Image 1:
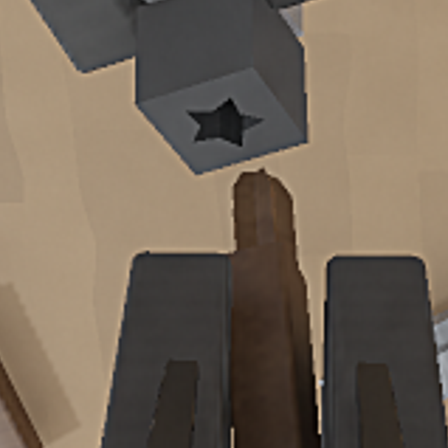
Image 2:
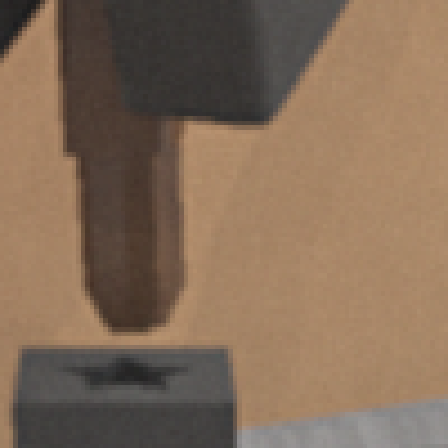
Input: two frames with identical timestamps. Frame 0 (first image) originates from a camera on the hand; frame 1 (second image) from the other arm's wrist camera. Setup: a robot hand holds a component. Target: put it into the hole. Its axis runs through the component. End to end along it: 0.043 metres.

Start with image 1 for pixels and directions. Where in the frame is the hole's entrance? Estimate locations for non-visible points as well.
[223, 123]
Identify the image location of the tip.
[257, 178]
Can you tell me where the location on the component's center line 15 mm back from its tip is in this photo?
[267, 306]
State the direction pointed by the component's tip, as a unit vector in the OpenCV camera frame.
[-0.08, -0.83, 0.55]
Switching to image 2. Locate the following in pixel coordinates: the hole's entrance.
[125, 374]
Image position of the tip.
[133, 328]
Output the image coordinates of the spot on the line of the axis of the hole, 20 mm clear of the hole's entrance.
[125, 9]
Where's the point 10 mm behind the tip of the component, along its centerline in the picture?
[126, 159]
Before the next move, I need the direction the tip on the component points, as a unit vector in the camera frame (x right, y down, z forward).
[0.05, 0.94, 0.35]
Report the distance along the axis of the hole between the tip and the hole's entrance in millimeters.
0 mm
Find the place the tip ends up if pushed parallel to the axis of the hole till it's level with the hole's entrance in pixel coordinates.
[133, 336]
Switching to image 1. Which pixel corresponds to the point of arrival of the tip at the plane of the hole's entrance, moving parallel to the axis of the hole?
[257, 174]
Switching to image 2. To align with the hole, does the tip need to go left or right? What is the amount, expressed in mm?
1 mm left
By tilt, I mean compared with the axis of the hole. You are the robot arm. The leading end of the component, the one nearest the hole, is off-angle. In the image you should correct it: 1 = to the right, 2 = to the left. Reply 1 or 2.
2
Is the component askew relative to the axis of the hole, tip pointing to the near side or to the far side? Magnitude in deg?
0.1° to the far side
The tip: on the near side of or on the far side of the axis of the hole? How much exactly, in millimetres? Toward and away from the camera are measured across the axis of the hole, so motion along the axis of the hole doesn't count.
9 mm to the far side
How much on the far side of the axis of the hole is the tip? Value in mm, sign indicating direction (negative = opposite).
9
